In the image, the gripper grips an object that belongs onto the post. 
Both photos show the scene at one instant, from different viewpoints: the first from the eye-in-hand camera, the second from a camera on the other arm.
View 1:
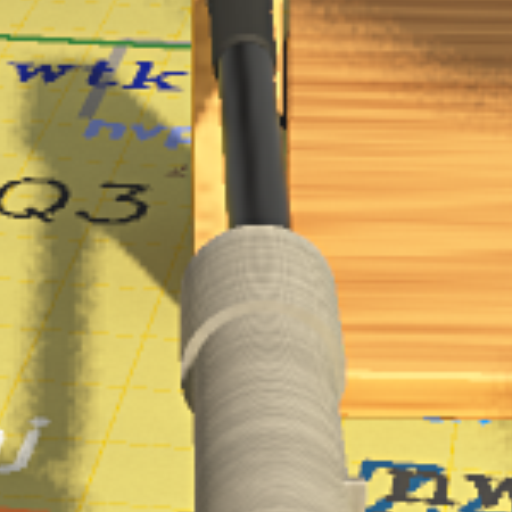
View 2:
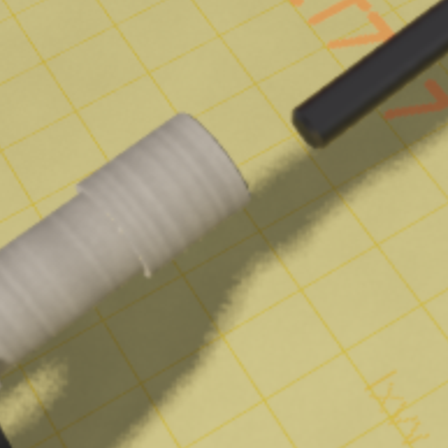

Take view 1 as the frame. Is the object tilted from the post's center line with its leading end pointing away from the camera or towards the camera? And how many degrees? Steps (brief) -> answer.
If it were straight, the object would be seen about 27° from end-on
It's seen about 26° from end-on
Its rear end leans 27 - 26 = 1° towards the camera, so its leading end points away from the camera
Answer: 1° away
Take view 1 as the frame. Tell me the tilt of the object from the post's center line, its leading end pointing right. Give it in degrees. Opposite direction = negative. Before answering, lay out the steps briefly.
Leading end at [257, 294]
30 mm back along its center line: [270, 475]
If it were straight, that would be at [272, 479]
The difference has a component of 1.6 px left
At about 13.83 px/mm, that's 1.6 / 13.83 = 0.1 mm
Its rear end leans asin(0.1 / 30) = 0° that way
Answer: 0
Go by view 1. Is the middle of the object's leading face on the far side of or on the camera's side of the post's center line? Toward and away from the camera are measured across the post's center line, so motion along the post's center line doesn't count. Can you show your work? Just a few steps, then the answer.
View 1: leading end at [257, 294], post at [264, 287]
View 2: leading end at [216, 157], post at [303, 132]
Let g be the gap along the axis, d the offset away from view 1's camera, and s the offset to the right in view 1
s ≈ -0.7 mm
In view 1 it looks 0.5 mm out along the axis: 0.45 g + 0.89 d = 0.5
In view 2 it looks 9.7 mm out along the axis: 0.97 g + 0.18 d - 0.17 s = 9.7
Solving: g = 10.8 mm, d = -4.9 mm
Answer: camera's side
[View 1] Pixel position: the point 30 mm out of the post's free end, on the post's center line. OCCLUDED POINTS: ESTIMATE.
[280, 460]
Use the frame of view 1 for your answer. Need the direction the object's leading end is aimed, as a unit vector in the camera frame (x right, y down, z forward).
[-0.02, -0.47, 0.88]
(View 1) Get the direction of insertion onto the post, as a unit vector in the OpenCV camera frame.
[-0.02, -0.48, 0.88]
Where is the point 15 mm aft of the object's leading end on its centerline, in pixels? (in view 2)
[109, 234]
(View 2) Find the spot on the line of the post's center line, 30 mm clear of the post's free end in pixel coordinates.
[99, 285]
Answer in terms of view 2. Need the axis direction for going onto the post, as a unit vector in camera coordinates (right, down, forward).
[0.71, -0.62, 0.34]
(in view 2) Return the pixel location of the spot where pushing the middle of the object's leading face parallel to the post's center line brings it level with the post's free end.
[288, 103]
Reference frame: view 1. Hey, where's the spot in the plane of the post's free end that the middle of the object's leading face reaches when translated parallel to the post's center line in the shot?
[253, 238]
